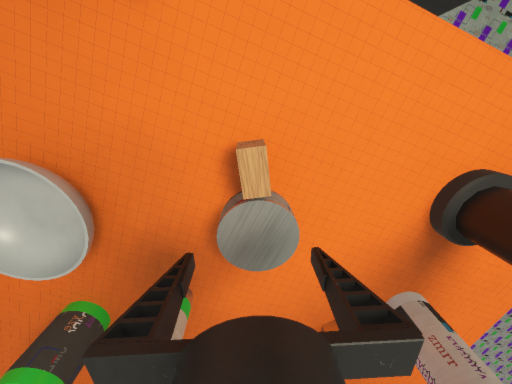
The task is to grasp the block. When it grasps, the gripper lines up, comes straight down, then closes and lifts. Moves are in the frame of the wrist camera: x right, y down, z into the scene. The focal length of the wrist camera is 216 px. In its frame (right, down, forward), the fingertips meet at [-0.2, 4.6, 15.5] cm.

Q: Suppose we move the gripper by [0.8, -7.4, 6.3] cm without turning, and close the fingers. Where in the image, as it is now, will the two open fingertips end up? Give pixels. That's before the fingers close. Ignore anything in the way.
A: [220, 166] and [302, 163]

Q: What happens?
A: It's held firmly, and lifts cleanly.
